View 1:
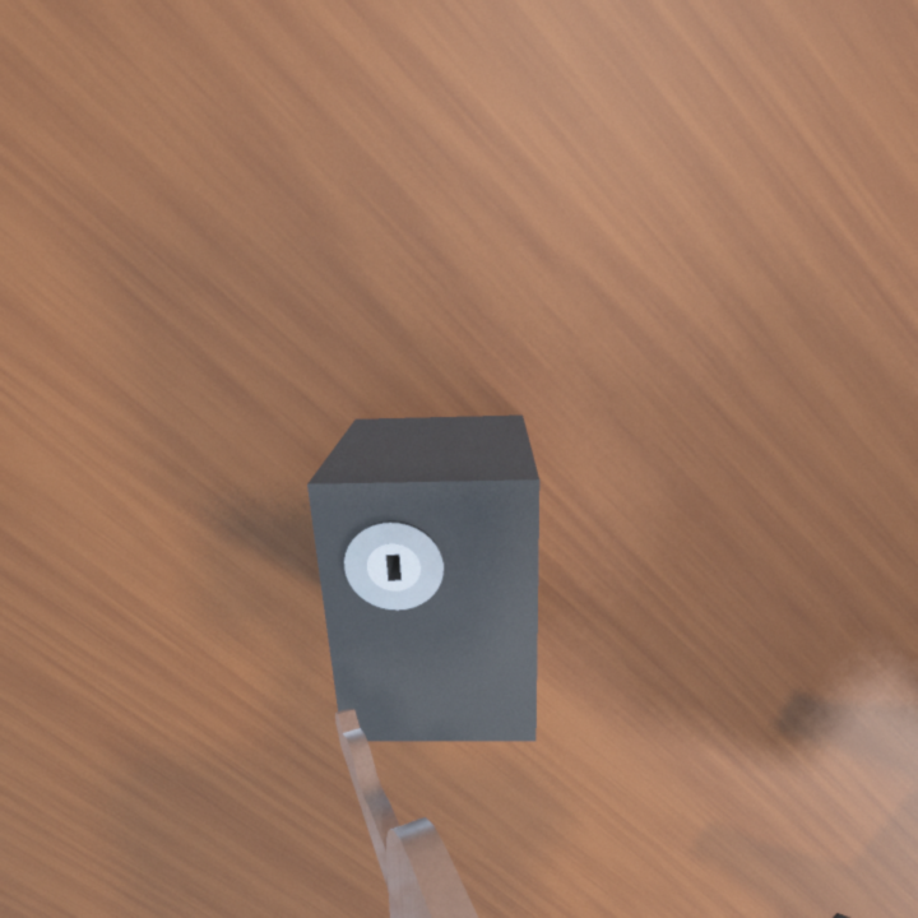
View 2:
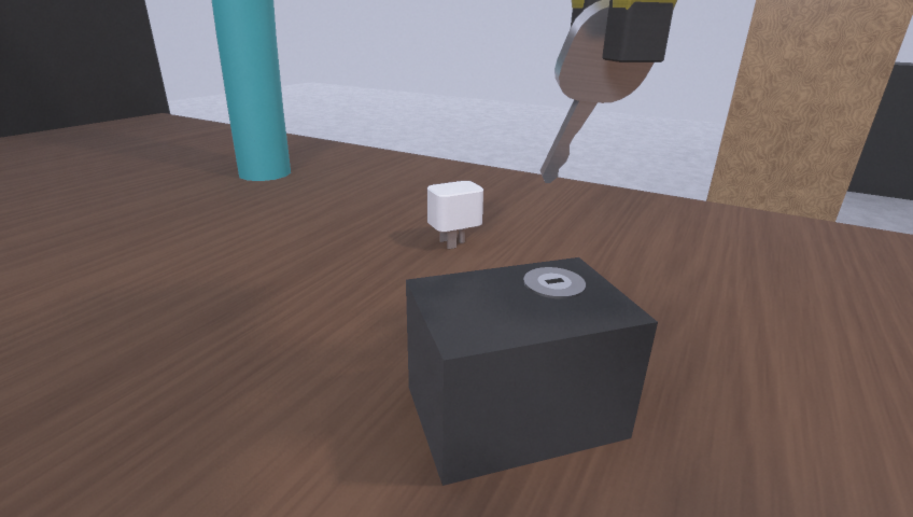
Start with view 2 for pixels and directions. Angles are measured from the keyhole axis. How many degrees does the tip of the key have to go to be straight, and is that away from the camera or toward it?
20.2°, toward the camera
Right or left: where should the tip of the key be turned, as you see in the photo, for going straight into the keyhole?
right
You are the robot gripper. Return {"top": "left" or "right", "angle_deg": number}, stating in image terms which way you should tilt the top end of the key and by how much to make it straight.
{"top": "left", "angle_deg": 17.6}
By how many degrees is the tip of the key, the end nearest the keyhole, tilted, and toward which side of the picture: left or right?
17.6° to the left
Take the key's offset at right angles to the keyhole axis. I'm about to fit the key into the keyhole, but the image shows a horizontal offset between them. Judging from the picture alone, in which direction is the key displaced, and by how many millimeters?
Left, 6.8 mm.
